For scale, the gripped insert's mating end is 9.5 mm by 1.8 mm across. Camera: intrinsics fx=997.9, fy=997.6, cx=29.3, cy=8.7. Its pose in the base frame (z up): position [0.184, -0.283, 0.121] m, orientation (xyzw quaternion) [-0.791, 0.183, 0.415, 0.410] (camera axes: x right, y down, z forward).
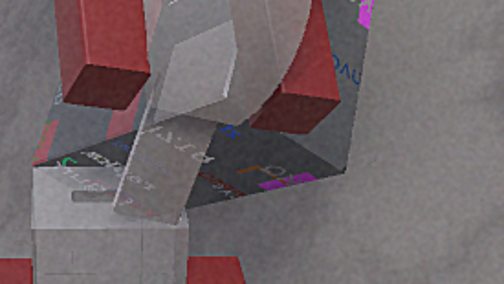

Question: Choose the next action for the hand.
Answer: Tilt the gripped insert's back end 16° to the left and 3° toward the viewer, pivoting on its tip. Shift the gripped insert 5.4 mm to the left and 5.7 mm away from the viewer. Then guide it straight in.
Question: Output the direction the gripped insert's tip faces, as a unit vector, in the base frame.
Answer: [-0.91, -0.19, -0.38]
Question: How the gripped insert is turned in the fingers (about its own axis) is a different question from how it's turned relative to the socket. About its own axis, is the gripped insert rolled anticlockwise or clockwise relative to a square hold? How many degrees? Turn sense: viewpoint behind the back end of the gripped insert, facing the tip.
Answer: 9° clockwise
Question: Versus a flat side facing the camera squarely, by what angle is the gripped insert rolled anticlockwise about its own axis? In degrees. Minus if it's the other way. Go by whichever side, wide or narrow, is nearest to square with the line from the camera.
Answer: 18
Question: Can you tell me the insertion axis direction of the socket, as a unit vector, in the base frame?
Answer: [-0.77, -0.16, -0.61]
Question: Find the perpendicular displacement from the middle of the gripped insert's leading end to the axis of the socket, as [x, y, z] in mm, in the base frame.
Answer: [-3.9, 5.8, 3.4]
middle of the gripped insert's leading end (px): (144, 215)
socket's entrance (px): (107, 196)
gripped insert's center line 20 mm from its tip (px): (188, 96)
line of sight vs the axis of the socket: 52°
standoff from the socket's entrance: 1.4 mm
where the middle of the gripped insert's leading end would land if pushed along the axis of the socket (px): (144, 222)
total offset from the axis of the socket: 7.8 mm
